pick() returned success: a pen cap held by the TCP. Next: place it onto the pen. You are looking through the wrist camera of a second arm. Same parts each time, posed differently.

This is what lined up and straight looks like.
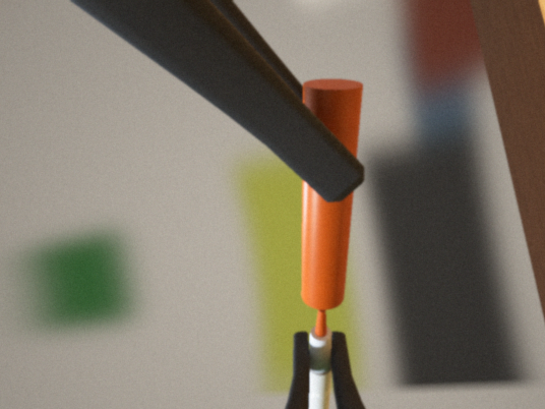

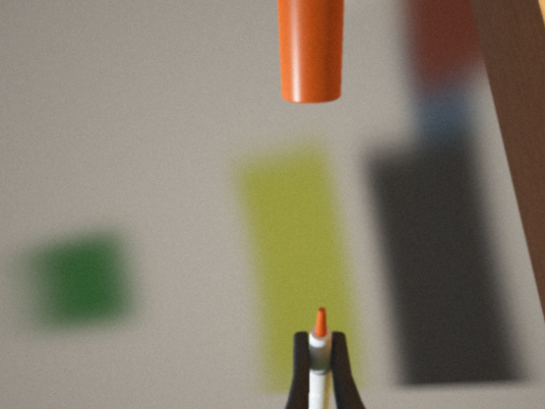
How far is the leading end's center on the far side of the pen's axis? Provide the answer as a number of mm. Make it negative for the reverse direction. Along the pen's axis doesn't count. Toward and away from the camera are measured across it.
-0.5
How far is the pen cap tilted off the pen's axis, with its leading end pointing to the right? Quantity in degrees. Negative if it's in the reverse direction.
+1
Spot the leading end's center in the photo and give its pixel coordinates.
(311, 97)
